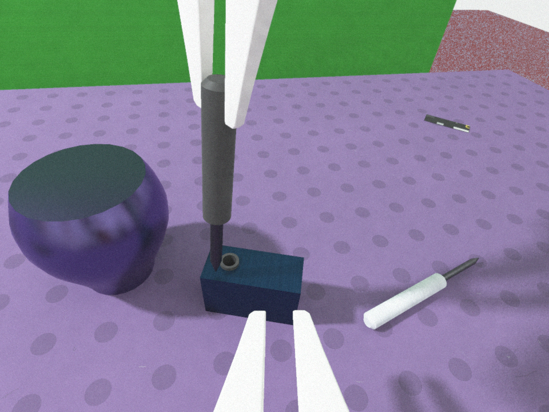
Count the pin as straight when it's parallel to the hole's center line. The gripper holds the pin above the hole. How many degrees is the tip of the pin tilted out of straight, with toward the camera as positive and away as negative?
+3.2°
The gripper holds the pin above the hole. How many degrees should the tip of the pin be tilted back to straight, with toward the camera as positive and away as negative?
-3.2°
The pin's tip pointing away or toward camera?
toward
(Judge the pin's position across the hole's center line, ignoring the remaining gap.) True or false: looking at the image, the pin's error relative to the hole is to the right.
False
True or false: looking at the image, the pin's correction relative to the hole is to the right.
True
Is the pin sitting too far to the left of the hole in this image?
Yes
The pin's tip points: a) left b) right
a
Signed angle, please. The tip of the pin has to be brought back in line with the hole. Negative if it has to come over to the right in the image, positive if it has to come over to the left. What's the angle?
-4.7°
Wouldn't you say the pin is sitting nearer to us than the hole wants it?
Yes
